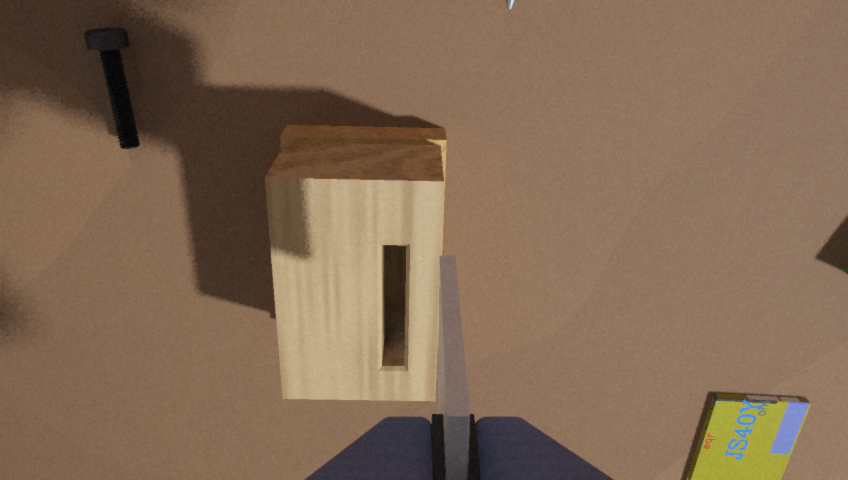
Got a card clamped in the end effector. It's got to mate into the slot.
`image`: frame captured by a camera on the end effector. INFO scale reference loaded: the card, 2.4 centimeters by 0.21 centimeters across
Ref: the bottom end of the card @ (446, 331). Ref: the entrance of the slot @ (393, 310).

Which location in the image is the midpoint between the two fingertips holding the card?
(451, 454)
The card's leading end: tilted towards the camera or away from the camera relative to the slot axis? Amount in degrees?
0°
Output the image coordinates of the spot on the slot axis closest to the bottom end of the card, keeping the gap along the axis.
(386, 409)
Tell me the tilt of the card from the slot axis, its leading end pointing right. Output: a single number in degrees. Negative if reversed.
0
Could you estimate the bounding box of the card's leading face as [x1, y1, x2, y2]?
[437, 254, 455, 399]
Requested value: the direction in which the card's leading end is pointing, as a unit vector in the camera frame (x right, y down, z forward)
[0.00, -0.43, 0.90]
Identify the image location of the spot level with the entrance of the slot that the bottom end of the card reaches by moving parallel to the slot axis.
(440, 244)
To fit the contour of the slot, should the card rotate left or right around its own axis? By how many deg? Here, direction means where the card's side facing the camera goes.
Right, 1°
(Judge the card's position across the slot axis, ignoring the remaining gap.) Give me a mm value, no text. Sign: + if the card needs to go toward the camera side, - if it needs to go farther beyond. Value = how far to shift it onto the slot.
-13.8
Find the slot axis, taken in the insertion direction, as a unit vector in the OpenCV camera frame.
[-0.01, -0.43, 0.90]
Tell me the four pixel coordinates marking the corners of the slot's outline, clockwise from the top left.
(381, 246), (406, 247), (404, 368), (381, 367)
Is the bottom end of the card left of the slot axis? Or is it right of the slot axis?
Right
